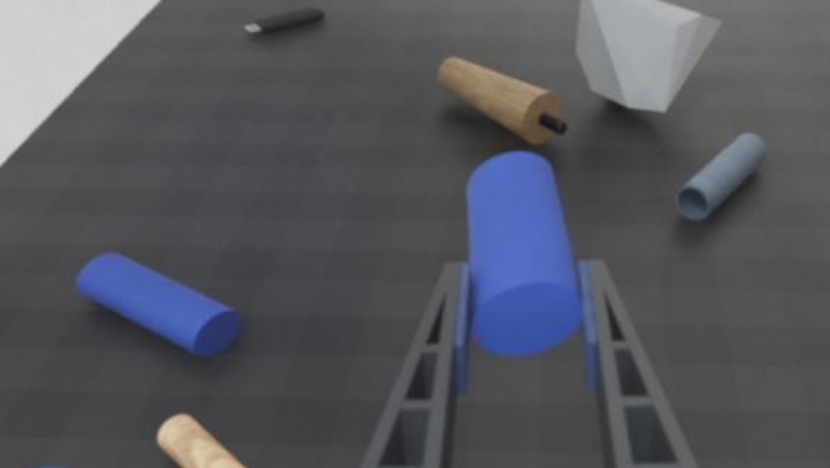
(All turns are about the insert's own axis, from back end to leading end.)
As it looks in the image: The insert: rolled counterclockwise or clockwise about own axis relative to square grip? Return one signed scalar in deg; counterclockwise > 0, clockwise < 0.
16
